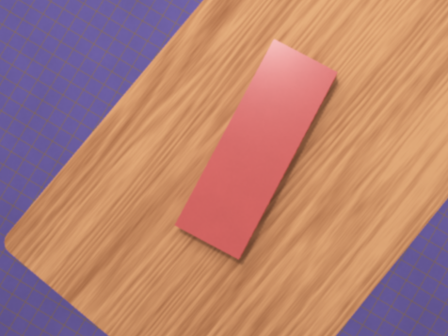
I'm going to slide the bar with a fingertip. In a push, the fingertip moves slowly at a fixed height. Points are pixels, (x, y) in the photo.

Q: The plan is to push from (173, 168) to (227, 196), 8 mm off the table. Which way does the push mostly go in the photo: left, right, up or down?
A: right

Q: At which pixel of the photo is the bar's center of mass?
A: (257, 149)

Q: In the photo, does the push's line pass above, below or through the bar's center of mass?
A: Below it

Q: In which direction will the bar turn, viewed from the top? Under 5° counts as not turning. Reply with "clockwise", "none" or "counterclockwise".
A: counterclockwise
